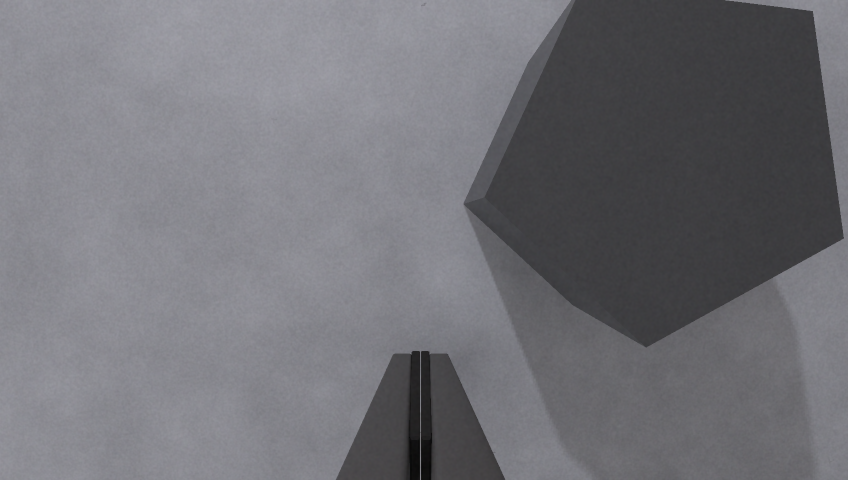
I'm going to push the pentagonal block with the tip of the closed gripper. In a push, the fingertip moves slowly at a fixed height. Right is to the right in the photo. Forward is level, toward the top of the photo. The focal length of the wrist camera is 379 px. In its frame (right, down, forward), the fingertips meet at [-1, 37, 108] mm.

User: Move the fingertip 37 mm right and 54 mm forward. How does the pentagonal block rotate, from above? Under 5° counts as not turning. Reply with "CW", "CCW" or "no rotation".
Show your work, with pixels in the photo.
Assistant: The push goes from [420, 370] to [553, 178].
In the photo, it goes mostly up.
The center of mass is at [623, 170]. Projected to the push's height, it's at [602, 175].
The push's line passes left of the center of mass.
Pushing up, left of the center of mass, turns it clockwise.
Answer: CW

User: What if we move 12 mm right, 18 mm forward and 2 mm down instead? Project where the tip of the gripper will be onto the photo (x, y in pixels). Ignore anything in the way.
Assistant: [461, 306]
